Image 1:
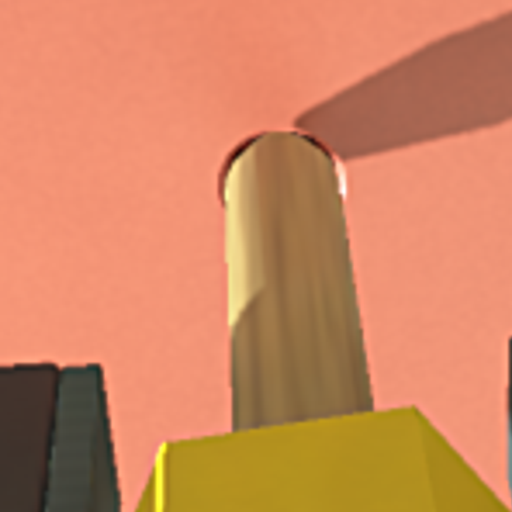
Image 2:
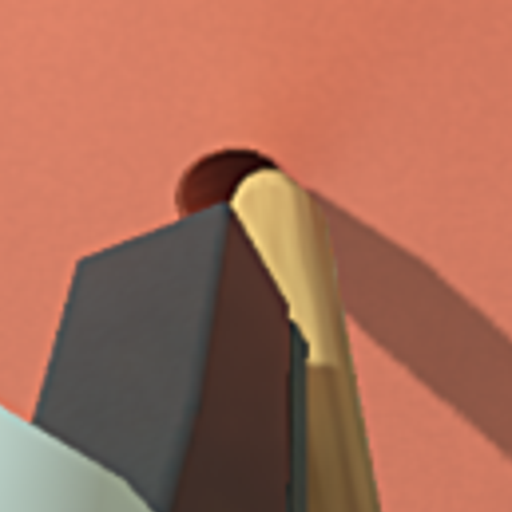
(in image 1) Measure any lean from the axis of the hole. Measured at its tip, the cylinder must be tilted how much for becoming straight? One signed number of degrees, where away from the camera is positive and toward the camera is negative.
-5°
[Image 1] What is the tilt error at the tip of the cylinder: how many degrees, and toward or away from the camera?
5° away from the camera
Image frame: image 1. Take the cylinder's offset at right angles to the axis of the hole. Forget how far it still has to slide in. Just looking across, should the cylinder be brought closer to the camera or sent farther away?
farther away
